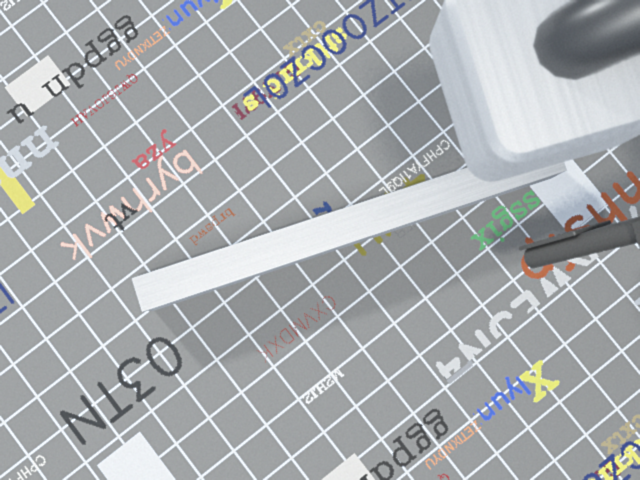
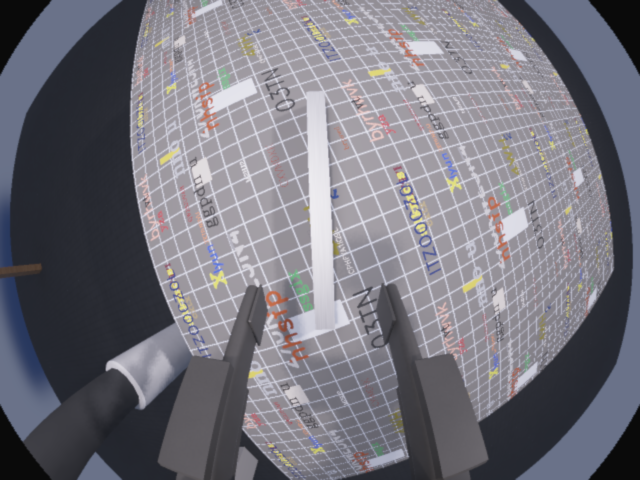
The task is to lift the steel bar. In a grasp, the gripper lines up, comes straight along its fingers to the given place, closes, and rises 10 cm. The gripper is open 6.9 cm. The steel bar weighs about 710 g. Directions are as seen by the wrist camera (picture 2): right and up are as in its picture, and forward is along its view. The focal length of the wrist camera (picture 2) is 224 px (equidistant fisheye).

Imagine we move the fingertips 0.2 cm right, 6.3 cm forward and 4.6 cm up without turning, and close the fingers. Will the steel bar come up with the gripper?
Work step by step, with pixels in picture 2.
Open fingertips: (283, 227) and (362, 227)
Their height above the table: 1.4 cm
Way in: clear.
The fingers overlap it by 1.9 cm from their tips.
Width at the pads: 1.7 cm
Once gripped, the pads press on it head-on.
Weight: about 710 g
Center of mass: (320, 203)
The pads can hold that.
Answer: Yes

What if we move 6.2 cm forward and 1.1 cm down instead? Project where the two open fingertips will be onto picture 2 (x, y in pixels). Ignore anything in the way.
(282, 292) and (360, 291)

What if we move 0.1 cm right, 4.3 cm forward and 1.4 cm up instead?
(279, 266) and (366, 265)

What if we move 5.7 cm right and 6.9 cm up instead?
(359, 183) and (456, 189)

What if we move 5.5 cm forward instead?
(280, 281) and (362, 280)
